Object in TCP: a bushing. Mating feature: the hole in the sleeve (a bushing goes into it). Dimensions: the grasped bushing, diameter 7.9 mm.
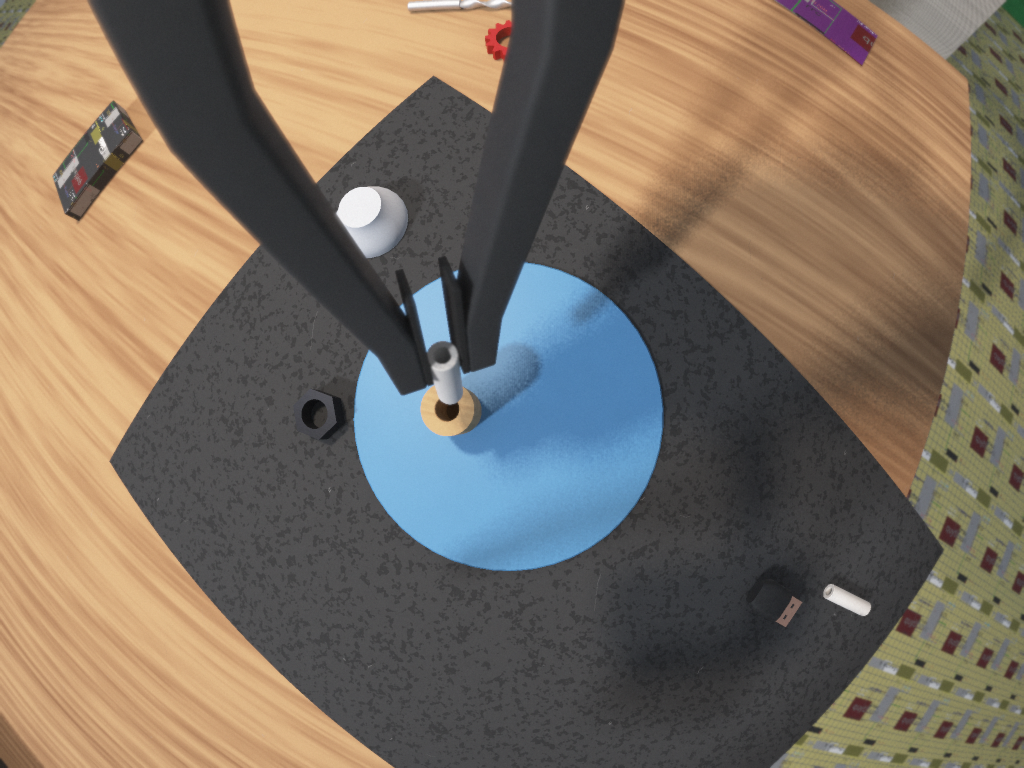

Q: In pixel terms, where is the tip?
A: (450, 391)
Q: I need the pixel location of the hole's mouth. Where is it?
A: (447, 408)
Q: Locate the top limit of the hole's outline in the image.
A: (447, 396)
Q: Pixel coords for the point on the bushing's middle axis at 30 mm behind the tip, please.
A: (442, 357)
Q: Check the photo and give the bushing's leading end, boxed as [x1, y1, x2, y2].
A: [437, 379, 462, 404]
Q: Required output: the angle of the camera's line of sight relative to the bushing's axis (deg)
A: 17°
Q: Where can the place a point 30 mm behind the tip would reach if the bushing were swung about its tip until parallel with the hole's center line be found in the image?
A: (431, 384)
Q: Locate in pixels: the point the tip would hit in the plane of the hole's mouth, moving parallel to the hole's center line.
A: (460, 396)
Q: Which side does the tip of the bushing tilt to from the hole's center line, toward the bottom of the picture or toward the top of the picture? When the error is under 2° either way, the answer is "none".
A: Down
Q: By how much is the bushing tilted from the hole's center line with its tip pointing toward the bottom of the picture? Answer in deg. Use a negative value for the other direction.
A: +13
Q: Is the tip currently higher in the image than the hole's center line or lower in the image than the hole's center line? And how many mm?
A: Higher, 4.6 mm
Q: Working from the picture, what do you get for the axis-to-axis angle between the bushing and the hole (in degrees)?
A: 14°
